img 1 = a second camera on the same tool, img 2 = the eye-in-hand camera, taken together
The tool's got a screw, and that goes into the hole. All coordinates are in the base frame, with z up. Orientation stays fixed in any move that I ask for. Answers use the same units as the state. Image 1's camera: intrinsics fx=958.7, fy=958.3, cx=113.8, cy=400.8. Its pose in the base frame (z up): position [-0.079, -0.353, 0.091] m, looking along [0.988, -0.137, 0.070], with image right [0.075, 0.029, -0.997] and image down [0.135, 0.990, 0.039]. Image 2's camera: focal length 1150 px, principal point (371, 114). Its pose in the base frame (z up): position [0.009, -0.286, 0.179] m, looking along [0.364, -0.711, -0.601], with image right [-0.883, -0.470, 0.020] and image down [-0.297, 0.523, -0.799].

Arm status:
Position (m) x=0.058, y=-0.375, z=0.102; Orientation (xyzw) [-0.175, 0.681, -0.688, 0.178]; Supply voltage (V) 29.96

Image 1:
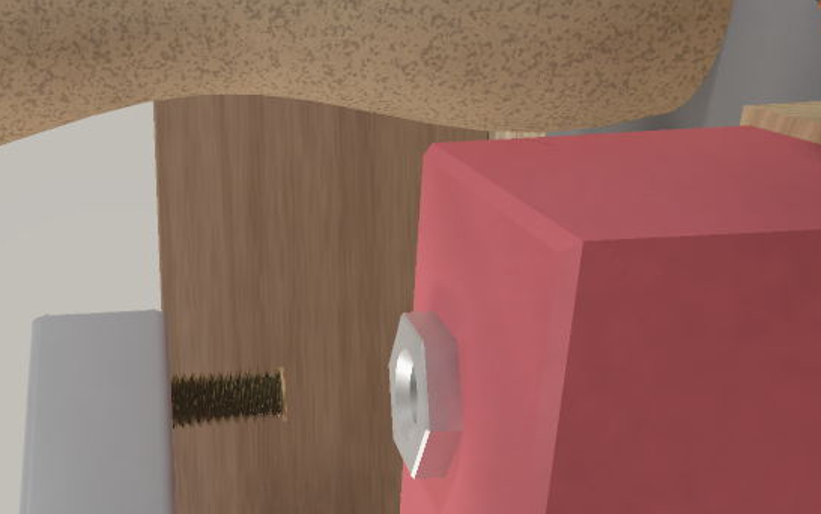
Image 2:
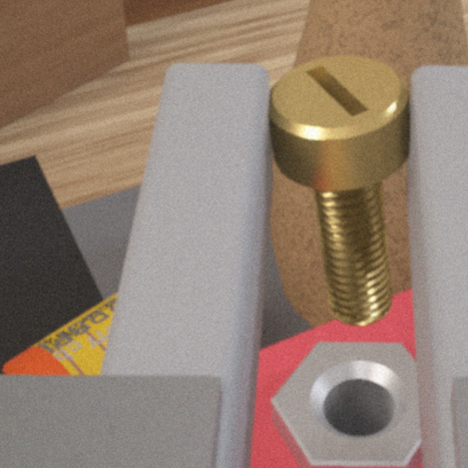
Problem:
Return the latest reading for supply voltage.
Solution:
29.96 V
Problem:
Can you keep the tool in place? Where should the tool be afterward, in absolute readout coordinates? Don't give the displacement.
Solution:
x=0.058, y=-0.375, z=0.102
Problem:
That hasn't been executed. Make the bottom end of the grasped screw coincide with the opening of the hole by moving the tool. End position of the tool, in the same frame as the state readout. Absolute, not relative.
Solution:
x=0.057, y=-0.374, z=0.086
